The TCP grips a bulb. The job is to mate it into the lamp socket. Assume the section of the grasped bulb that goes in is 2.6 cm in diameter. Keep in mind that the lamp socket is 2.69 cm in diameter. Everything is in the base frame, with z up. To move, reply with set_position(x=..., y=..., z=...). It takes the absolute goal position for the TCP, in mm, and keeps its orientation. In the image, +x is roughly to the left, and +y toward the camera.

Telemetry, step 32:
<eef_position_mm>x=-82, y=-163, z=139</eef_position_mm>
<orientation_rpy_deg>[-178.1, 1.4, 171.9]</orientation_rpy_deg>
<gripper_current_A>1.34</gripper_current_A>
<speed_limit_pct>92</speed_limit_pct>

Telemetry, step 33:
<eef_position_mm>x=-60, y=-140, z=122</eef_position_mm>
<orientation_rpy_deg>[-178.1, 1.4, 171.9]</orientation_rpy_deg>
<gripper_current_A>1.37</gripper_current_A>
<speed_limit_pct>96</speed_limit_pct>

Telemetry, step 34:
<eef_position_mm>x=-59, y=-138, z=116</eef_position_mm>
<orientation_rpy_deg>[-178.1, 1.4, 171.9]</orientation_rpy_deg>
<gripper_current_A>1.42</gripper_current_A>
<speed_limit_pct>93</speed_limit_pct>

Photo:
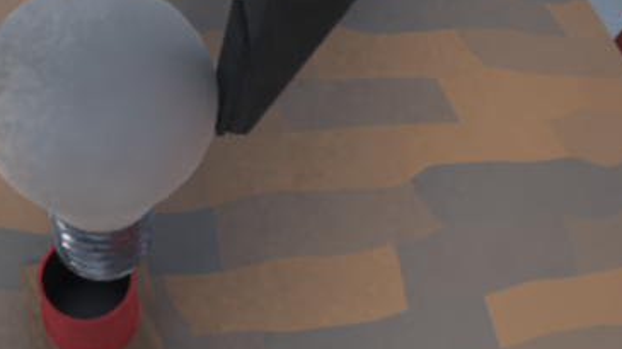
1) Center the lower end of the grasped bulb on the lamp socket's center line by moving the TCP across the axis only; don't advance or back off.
set_position(x=-53, y=-137, z=116)
